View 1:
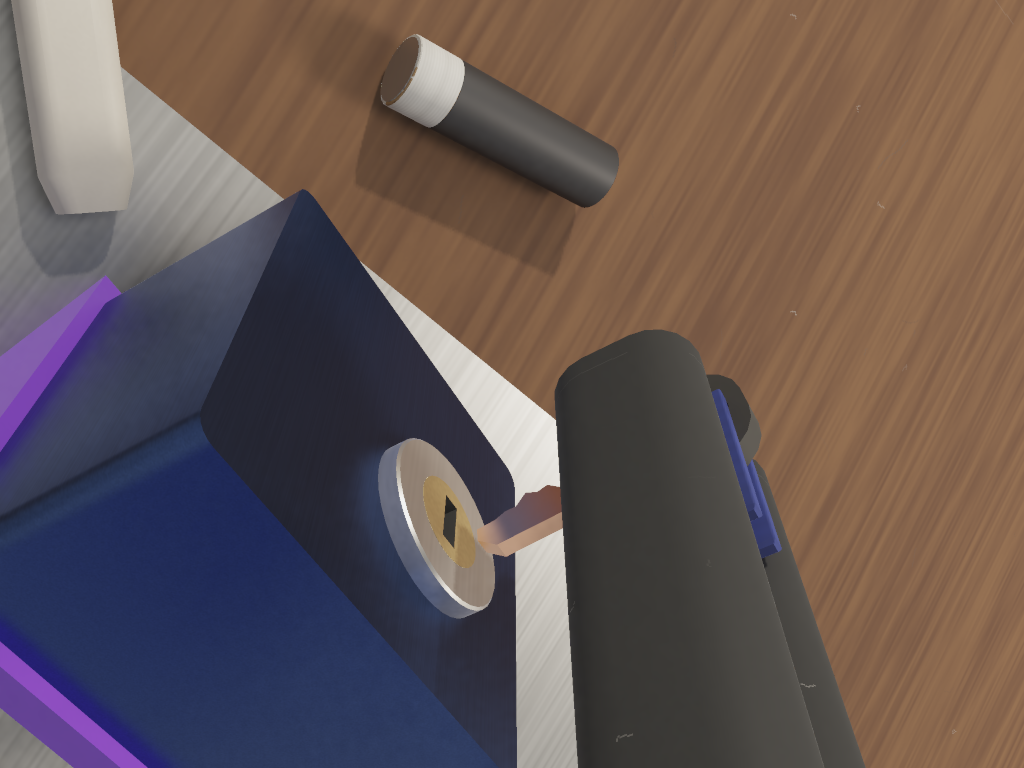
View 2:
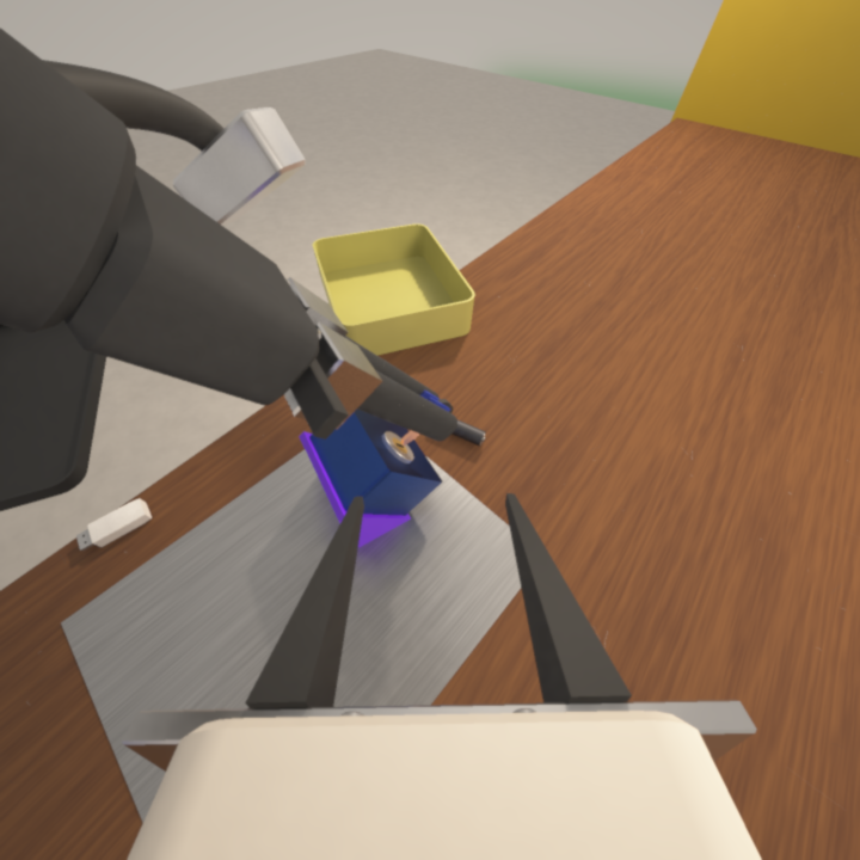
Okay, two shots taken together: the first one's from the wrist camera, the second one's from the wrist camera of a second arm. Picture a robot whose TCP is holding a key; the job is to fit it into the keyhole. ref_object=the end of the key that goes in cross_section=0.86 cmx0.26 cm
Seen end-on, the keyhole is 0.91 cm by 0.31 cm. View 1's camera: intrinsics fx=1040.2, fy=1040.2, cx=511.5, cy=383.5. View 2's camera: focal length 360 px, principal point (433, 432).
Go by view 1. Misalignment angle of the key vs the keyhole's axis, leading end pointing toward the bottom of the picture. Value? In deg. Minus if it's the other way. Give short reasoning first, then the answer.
Leading end at (481, 541)
30 mm back along its center line: (667, 446)
If it were straight, that would be at (670, 457)
The difference has a component of 10.6 px toward the top of the picture
At about 7.31 px/mm, that's 10.6 / 7.31 = 1.5 mm
Its rear end leans asin(1.5 / 30) = 3° that way, so its leading end points toward the bottom of the picture
Answer: 3
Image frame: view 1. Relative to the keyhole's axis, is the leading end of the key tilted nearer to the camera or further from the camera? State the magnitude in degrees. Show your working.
If it were straight, the key would be seen about 70° from end-on
It's seen about 74° from end-on
Its rear end leans 74 - 70 = 4° further from the camera, so its leading end points nearer to the camera
Answer: 4° nearer
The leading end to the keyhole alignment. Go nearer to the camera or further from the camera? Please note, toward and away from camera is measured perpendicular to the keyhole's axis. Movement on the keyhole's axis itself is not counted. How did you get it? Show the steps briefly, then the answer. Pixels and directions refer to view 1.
View 1: leading end at (481, 541), keyhole at (449, 521)
View 2: leading end at (402, 444), keyhole at (399, 445)
Let g be the gap along the axis, d the offset away from view 1's camera, and s the offset downward in view 1
s ≈ 4.5 mm
In view 1 it looks 3.1 mm out along the axis: 0.93 g + 0.37 d - 0.01 s = 3.1
In view 2 it looks 0.8 mm across the axis (down is positive): 0.92 d + 0.38 s = 0.8
Solving: g = 3.8 mm, d = -1.0 mm
Answer: Further
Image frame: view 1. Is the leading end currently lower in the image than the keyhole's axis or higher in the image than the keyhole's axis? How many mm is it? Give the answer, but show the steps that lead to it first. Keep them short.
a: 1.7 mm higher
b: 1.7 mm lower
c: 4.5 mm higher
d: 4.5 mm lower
Leading end at (481, 541), keyhole at (449, 521)
Gap along the axis ≈ 3.7 mm
Pushed straight in, it lands at (459, 550)
Its miss has a component of 30.9 px toward the bottom of the picture
Scale that way ≈ 6.9 px/mm
Offset = 30.9 / 6.9 = 4.5 mm
Answer: d
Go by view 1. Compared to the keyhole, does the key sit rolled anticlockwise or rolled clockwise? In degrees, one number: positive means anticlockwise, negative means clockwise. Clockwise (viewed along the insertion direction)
0
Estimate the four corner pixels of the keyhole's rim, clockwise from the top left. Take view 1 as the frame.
(445, 494), (456, 508), (453, 549), (442, 534)
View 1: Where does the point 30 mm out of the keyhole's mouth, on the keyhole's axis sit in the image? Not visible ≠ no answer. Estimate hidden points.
(633, 437)
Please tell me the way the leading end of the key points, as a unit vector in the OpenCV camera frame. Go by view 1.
[-0.86, 0.47, 0.19]
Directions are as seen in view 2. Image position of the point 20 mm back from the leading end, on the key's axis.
(424, 424)
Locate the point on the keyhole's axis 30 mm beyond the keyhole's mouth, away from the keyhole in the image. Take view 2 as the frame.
(429, 416)
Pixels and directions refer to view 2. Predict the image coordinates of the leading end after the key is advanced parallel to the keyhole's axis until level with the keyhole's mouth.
(399, 447)
